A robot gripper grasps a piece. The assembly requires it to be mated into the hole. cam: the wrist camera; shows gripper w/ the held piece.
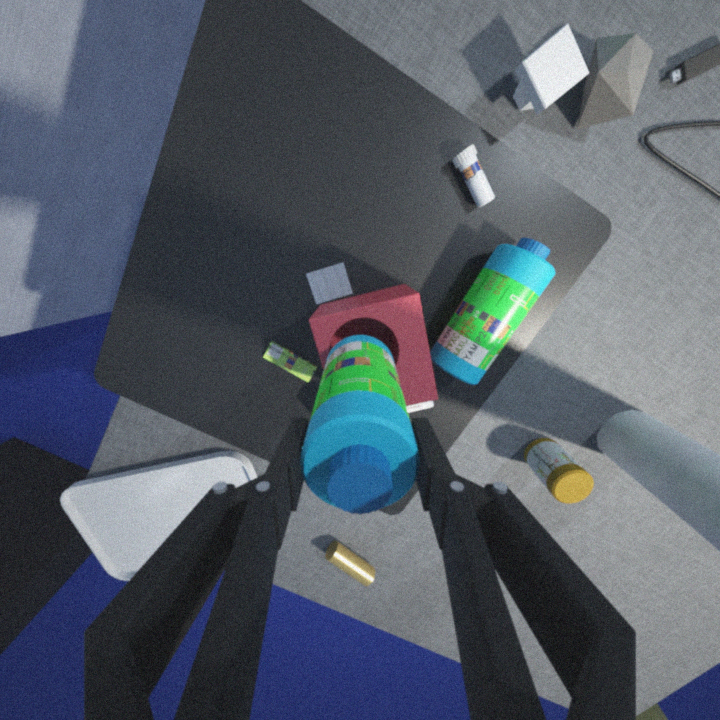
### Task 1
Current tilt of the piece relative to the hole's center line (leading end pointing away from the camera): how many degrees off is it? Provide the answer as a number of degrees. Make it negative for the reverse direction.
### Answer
-3
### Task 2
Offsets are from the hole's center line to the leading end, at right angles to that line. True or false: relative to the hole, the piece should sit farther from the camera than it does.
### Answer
False
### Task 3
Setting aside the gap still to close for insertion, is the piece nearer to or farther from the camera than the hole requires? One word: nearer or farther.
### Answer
farther
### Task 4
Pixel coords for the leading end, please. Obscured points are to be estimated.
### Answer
(360, 366)
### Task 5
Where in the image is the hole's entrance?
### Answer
(364, 352)
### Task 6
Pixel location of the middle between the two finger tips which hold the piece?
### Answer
(360, 436)
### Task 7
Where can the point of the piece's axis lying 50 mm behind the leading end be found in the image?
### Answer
(360, 396)
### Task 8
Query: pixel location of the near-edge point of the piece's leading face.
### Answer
(359, 336)
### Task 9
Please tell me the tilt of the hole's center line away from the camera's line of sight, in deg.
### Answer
17°
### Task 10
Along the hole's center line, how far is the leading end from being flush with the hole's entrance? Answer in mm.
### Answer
Unclear at this size: about 0 to 19 mm. A closer look would settle it.
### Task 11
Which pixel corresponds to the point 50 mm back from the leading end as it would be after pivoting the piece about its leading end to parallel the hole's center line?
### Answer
(360, 393)
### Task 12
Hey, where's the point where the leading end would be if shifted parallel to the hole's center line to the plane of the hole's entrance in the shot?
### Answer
(360, 365)
